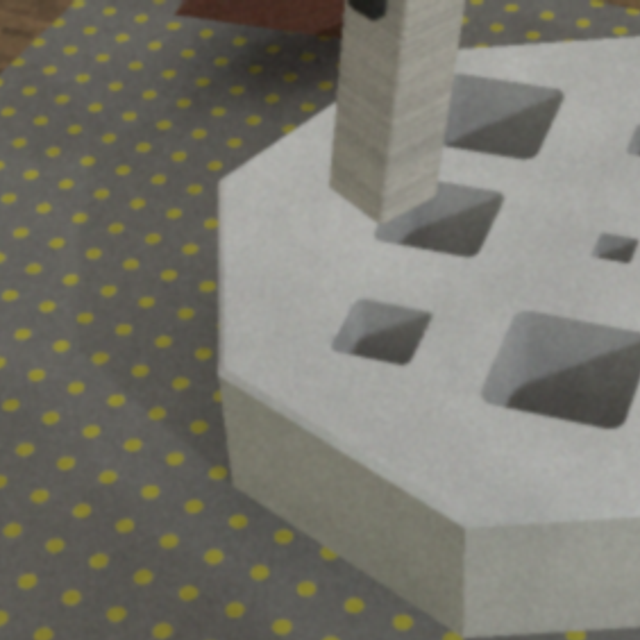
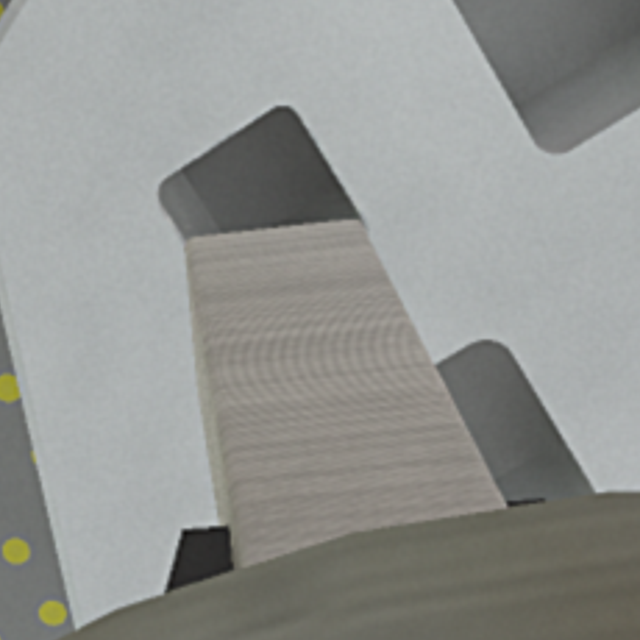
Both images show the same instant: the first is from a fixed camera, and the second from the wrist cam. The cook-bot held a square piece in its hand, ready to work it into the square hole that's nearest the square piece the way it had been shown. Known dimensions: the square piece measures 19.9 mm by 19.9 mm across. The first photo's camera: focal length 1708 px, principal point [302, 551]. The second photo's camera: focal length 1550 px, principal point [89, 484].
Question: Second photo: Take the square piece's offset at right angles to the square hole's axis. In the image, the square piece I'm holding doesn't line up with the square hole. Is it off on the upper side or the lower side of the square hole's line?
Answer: lower
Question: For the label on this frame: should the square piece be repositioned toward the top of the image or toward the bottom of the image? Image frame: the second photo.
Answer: Top
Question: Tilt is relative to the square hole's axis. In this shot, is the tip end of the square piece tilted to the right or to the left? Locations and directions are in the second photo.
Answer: It's tilted to the left.
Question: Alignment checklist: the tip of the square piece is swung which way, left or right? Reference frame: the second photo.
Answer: left
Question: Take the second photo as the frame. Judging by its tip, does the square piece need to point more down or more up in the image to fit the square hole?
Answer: down
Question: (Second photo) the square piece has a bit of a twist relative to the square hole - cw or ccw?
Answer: cw
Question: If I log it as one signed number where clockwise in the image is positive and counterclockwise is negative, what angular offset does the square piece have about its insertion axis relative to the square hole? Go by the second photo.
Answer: 27.7°
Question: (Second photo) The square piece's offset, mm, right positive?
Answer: 0.8 mm
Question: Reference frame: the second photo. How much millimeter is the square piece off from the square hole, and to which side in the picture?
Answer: 0.8 mm to the right
